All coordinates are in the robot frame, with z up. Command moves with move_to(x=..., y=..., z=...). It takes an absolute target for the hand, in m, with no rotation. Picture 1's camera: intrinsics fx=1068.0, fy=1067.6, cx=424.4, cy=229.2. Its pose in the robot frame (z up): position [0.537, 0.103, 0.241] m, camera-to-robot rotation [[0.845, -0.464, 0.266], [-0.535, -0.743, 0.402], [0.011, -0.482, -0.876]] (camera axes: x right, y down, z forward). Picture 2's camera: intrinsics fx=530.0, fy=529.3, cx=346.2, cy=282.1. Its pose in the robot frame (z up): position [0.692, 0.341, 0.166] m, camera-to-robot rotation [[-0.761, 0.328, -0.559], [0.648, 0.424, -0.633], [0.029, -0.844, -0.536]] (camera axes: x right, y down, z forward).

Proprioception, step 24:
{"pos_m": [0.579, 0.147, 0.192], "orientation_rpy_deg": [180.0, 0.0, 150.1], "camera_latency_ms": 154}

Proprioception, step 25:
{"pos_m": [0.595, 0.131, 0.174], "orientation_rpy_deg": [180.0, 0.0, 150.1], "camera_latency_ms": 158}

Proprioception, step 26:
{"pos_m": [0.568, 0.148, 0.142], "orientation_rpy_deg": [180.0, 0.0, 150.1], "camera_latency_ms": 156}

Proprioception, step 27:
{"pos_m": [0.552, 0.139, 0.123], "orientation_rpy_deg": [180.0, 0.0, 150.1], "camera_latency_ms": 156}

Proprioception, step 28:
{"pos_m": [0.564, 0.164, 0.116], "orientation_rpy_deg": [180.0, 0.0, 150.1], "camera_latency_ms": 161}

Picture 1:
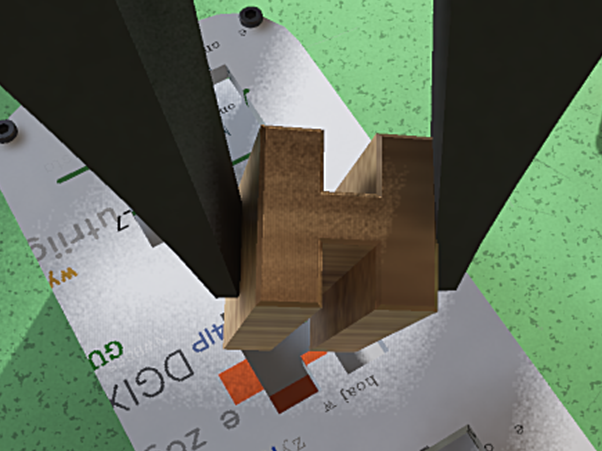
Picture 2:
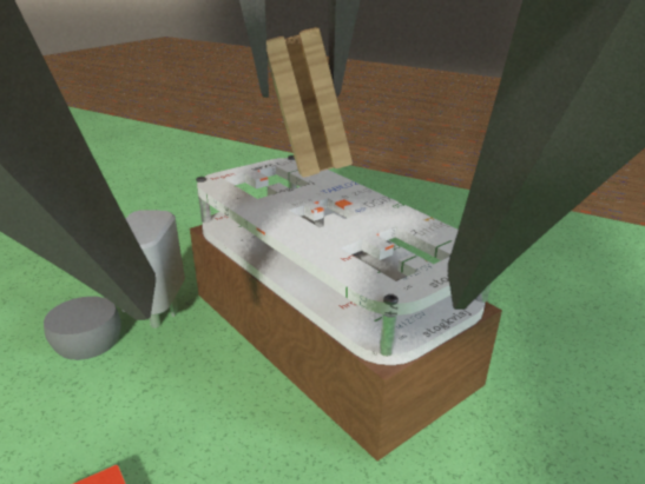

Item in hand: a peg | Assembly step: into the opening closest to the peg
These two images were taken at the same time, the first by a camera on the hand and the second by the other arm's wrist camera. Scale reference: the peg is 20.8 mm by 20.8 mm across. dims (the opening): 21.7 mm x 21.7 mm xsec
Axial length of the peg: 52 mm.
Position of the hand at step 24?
[0.579, 0.147, 0.192]
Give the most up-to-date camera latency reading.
161 ms
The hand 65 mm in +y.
move_to(x=0.564, y=0.229, z=0.116)
